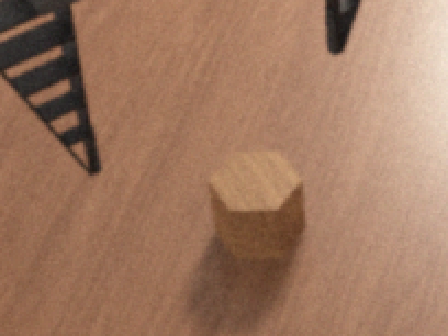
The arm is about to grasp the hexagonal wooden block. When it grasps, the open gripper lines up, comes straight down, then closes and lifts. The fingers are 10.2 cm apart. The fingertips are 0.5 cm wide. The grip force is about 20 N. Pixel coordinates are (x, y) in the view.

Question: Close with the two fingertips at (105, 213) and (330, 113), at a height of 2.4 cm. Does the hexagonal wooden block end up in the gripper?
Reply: No.
